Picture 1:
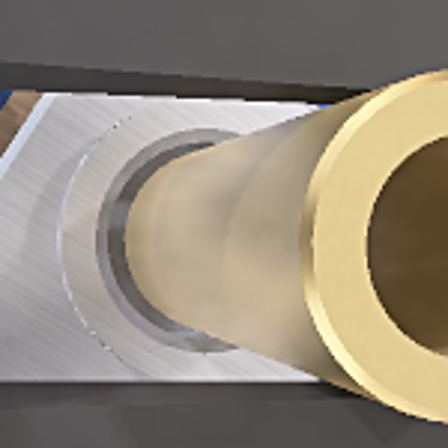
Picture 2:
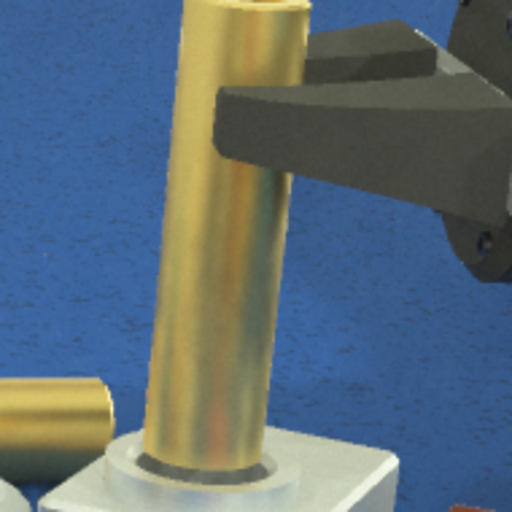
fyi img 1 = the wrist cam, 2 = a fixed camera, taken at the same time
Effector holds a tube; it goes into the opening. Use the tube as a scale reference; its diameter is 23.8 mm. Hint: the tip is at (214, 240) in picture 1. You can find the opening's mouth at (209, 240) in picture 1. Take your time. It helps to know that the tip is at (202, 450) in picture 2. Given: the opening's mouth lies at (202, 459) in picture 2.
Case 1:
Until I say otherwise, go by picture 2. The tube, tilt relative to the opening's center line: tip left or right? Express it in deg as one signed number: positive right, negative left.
0
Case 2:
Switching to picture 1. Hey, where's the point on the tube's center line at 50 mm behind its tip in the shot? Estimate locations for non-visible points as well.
(314, 242)
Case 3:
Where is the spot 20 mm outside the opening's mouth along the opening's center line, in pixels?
(241, 241)
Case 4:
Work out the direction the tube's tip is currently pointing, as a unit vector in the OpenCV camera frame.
[-0.30, -0.02, 0.96]
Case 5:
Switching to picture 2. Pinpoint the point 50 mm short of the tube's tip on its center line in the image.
(226, 205)
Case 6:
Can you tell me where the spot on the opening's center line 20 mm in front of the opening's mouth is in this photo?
(212, 363)
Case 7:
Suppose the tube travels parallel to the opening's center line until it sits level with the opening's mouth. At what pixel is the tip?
(201, 459)
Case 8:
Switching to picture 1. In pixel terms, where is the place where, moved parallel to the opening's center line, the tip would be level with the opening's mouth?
(212, 240)
